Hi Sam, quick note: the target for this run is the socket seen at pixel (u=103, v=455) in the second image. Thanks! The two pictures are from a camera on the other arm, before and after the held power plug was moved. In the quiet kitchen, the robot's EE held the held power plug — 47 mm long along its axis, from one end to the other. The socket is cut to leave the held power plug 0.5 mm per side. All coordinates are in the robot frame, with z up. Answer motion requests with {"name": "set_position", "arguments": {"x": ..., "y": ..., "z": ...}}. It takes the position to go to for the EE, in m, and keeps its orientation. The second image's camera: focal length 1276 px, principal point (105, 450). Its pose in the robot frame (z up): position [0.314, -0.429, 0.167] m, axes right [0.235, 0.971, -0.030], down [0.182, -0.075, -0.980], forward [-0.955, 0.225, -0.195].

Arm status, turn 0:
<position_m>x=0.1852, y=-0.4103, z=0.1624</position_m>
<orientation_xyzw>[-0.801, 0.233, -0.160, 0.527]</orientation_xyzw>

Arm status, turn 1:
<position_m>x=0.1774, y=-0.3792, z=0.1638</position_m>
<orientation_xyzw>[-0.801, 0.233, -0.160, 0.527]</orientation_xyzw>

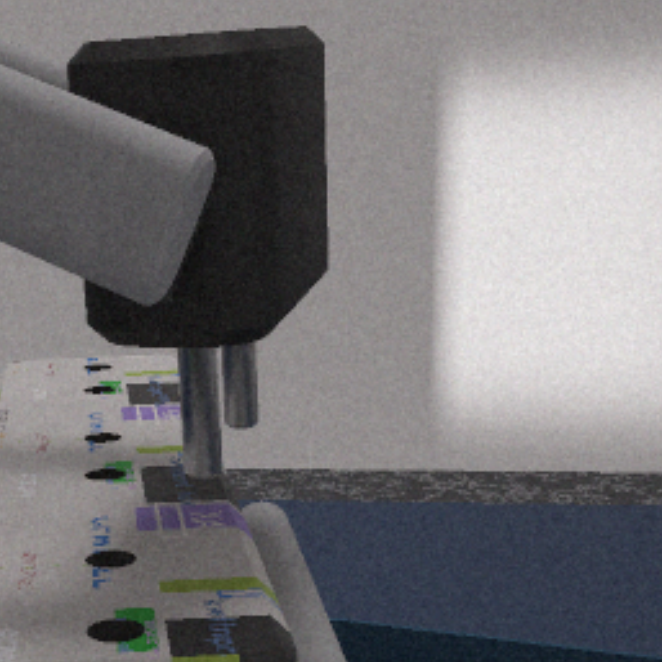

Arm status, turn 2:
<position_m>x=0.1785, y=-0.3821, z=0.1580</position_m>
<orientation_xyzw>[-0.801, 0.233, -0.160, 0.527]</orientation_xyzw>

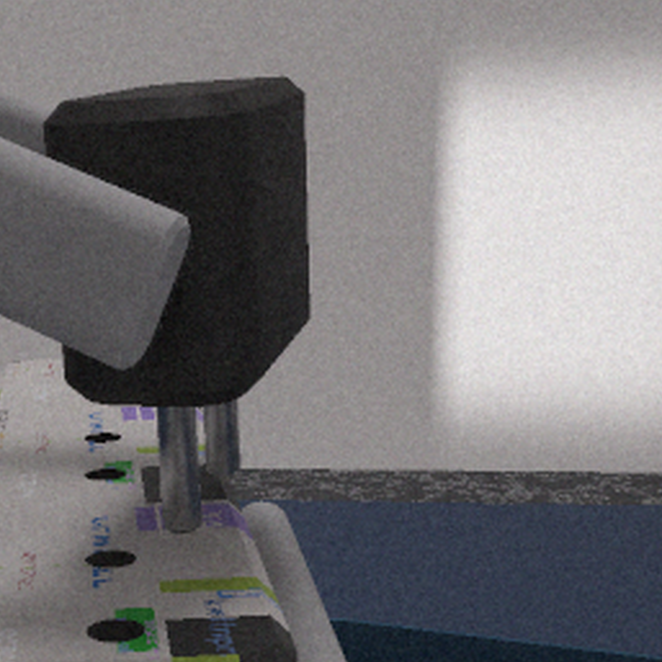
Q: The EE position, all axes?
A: x=0.1785, y=-0.3821, z=0.1580

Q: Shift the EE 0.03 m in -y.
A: {"name": "set_position", "arguments": {"x": 0.1785, "y": -0.4121, "z": 0.1580}}

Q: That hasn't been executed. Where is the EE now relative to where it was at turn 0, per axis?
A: x=-0.0067, y=0.0282, z=-0.0044
